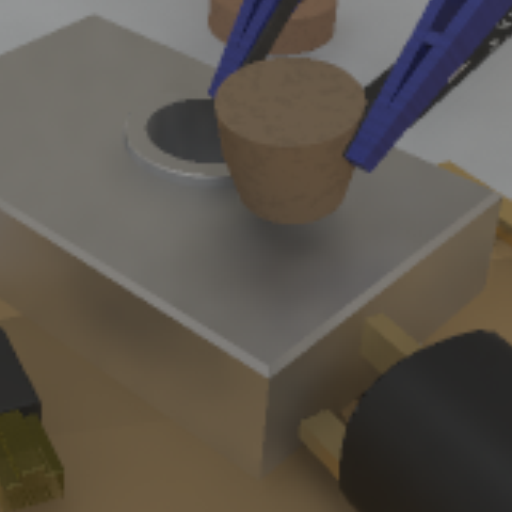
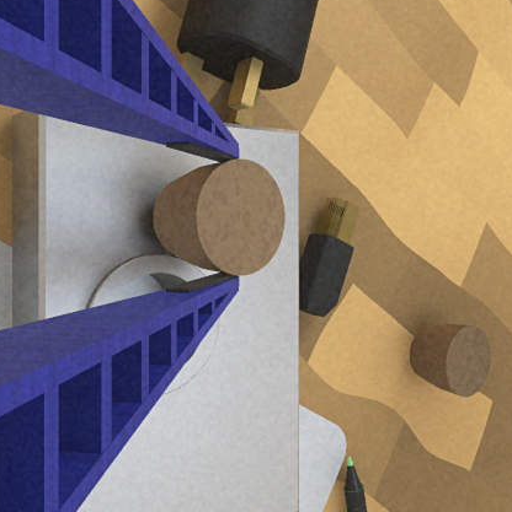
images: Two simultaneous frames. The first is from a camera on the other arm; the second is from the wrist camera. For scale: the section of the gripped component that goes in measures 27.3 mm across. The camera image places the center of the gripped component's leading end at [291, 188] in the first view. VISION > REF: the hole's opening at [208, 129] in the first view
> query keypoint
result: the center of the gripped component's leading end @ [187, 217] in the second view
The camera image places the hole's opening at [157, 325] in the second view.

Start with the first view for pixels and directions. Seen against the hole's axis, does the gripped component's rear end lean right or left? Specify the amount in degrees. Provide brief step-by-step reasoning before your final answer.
Leading end at [291, 188]
20 mm back along its center line: [289, 111]
If it were straight, that would be at [299, 104]
The difference has a component of 10.0 px left
At about 5.18 px/mm, that's 10.0 / 5.18 = 1.9 mm
Its rear end leans asin(1.9 / 20) = 5° that way, so its leading end points right
Answer: 5° left

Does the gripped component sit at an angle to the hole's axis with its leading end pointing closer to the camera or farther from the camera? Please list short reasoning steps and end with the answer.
If it were straight, the gripped component would be seen about 56° from end-on
It's seen about 49° from end-on
Its rear end leans 56 - 49 = 7° closer to the camera, so its leading end points farther from the camera
Answer: Farther

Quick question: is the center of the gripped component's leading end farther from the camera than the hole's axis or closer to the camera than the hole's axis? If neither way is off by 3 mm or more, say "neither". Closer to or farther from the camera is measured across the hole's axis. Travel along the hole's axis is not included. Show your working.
The first view: leading end at [291, 188], hole at [208, 129]
The second view: leading end at [187, 217], hole at [157, 325]
Let g be the gap along the axis, d the offset away from the first view's camera, and s the offset to the right in the first view
s ≈ 18.5 mm
In the first view it looks -10.9 mm out along the axis: 0.85 g + 0.52 d - 0.02 s = -10.9
In the second view it looks -29.6 mm across the axis (down is positive): 0.84 d - 0.54 s = -29.6
Solving: g = 1.9 mm, d = -23.3 mm
Answer: Closer

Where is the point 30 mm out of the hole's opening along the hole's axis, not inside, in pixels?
[214, 10]

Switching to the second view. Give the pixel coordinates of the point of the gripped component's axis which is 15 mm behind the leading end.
[223, 217]

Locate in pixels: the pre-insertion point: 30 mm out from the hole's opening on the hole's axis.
[214, 341]

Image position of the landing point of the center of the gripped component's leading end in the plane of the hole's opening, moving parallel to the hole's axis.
[184, 217]

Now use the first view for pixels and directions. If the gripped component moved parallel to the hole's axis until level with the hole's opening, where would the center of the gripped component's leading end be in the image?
[290, 195]

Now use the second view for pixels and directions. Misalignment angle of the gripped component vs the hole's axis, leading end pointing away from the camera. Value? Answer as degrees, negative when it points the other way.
-9

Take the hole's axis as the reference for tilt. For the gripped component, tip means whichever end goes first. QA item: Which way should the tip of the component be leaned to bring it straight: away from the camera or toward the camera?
The tip should be leaned 9° away from the camera.
